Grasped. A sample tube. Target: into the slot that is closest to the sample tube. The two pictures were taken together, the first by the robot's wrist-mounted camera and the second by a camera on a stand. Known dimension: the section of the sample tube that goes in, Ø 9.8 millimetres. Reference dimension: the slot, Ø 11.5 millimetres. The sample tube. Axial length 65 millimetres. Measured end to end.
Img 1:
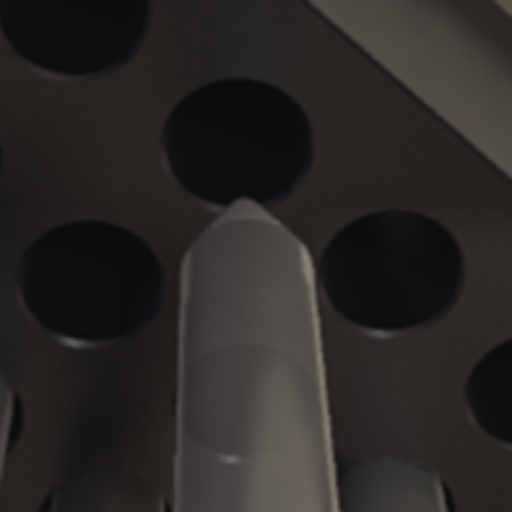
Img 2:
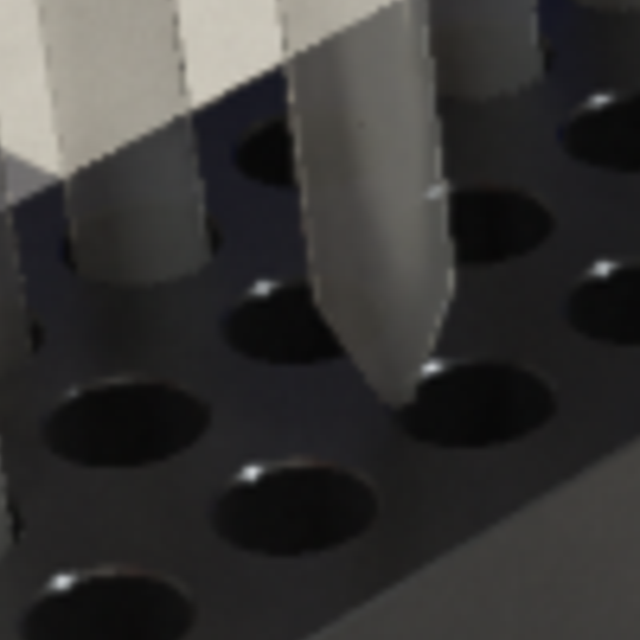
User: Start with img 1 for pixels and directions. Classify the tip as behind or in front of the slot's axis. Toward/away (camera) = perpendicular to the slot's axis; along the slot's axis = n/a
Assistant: behind

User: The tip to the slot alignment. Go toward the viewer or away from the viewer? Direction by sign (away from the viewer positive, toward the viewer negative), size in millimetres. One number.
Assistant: -5.3

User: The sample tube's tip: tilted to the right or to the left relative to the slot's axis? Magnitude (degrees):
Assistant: 0°

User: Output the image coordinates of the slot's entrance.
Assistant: (237, 147)

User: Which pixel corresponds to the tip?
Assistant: (244, 212)

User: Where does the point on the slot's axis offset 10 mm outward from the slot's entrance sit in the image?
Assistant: (239, 214)

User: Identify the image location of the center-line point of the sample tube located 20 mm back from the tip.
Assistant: (250, 369)

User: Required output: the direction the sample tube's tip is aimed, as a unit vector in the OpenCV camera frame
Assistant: [-0.03, -0.35, 0.94]

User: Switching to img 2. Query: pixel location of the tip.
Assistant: (396, 396)

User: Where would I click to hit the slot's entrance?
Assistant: (473, 401)

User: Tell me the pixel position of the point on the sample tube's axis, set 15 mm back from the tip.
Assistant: (374, 211)

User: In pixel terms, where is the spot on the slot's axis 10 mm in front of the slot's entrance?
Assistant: (460, 279)

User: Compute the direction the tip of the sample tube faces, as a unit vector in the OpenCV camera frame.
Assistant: [0.01, 0.76, 0.64]

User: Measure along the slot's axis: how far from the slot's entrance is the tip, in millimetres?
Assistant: 1.0 mm

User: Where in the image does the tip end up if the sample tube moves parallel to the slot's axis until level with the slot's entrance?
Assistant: (397, 408)

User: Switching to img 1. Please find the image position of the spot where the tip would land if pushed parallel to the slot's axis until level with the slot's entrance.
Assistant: (244, 205)

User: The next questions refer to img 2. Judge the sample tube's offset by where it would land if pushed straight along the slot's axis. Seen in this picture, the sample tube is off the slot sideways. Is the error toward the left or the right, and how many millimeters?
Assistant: Toward the left, 5.4 mm

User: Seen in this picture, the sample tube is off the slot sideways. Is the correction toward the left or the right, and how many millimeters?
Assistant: Toward the right, 5.4 mm
